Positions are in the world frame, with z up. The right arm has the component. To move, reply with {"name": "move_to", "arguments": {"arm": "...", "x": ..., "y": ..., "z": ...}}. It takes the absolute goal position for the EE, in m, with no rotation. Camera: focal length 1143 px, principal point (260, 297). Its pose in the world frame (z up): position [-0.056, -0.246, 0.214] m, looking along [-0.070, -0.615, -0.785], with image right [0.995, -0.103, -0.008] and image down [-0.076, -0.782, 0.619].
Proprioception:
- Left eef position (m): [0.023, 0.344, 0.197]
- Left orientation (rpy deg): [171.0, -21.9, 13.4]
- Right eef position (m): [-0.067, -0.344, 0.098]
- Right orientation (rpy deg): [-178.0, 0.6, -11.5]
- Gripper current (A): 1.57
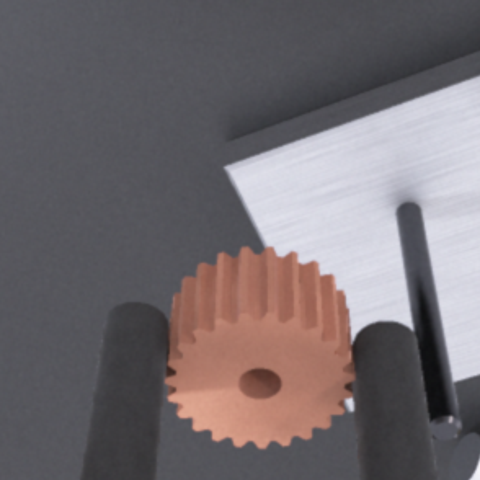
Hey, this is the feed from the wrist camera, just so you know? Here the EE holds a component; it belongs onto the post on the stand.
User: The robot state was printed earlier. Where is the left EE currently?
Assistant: [0.023, 0.344, 0.197]
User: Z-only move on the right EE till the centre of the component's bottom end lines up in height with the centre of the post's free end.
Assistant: {"name": "move_to", "arguments": {"arm": "right", "x": -0.067, "y": -0.344, "z": 0.097}}
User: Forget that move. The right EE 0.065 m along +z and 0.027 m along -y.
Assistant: {"name": "move_to", "arguments": {"arm": "right", "x": -0.067, "y": -0.371, "z": 0.163}}
